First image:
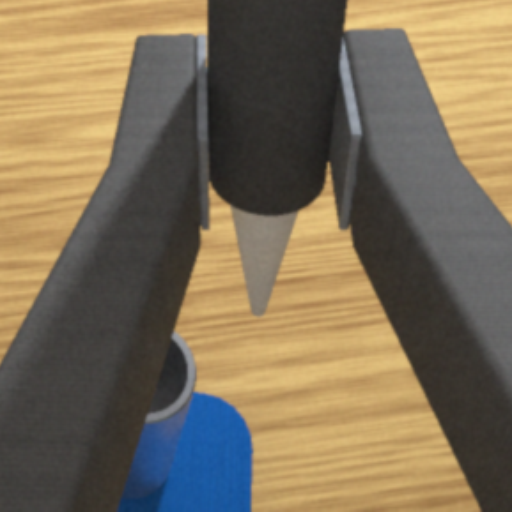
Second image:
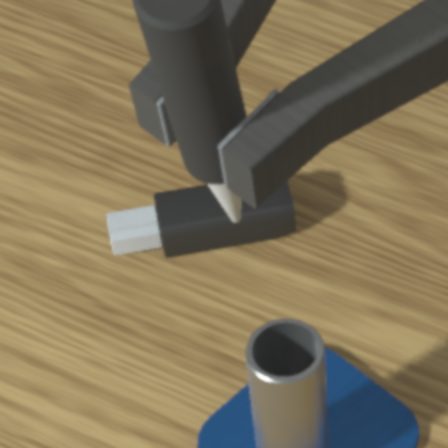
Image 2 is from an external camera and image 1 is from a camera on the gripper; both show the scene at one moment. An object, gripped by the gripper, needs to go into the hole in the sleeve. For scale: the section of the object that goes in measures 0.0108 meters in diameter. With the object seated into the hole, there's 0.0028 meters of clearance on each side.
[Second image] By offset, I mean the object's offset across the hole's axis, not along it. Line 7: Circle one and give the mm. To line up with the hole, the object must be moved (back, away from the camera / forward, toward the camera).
Forward, toward the camera, 13.1 mm
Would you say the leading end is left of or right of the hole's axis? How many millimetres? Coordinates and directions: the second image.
Left, 8.5 mm
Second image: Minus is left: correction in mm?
8.5 mm
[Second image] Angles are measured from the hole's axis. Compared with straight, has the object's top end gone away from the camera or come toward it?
Toward
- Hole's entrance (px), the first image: [144, 369]
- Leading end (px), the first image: [258, 310]
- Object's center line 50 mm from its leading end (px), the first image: [273, 53]
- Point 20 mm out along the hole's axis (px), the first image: [151, 326]
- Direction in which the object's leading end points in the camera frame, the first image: [0.06, 0.76, 0.64]
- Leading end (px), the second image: [236, 218]
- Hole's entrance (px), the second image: [285, 349]
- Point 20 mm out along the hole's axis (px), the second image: [281, 300]
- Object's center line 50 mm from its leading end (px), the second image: [205, 104]
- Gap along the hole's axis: 35.9 mm
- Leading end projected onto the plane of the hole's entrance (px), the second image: [246, 310]
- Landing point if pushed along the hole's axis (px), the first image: [226, 391]
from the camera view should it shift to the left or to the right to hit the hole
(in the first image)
to the left
